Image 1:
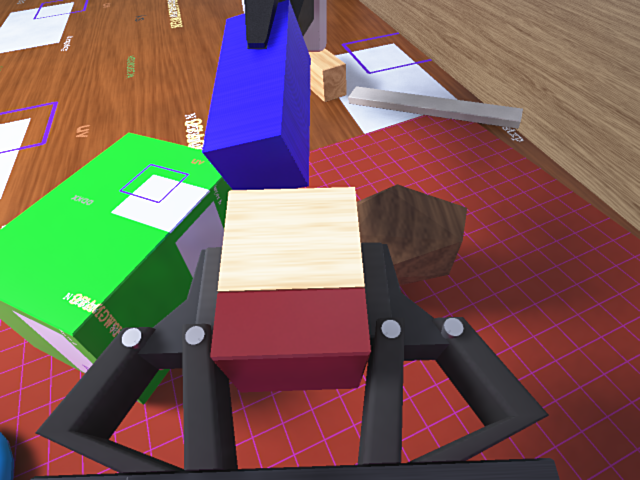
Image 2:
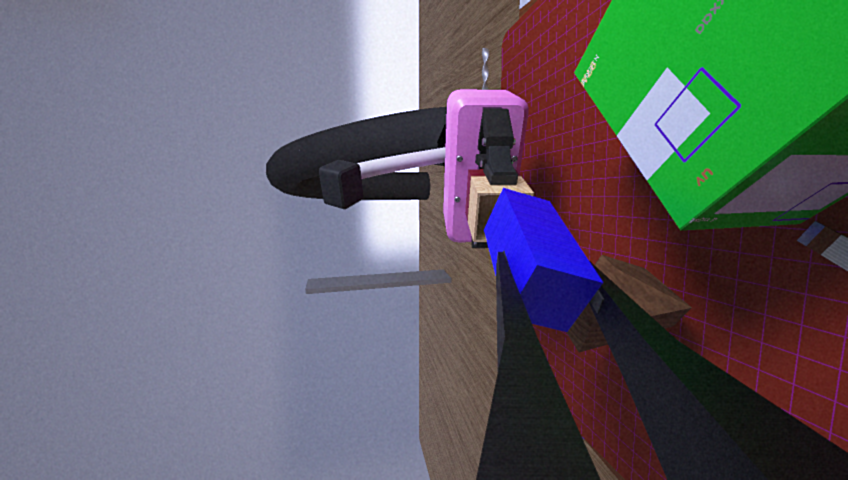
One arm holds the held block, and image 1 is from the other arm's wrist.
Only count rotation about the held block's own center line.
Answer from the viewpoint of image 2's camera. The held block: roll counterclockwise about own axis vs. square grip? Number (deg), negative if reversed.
-16.6
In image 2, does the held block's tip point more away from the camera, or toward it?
Away
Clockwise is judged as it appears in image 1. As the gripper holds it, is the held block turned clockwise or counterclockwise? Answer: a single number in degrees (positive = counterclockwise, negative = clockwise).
16.6
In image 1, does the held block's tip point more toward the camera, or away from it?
Toward
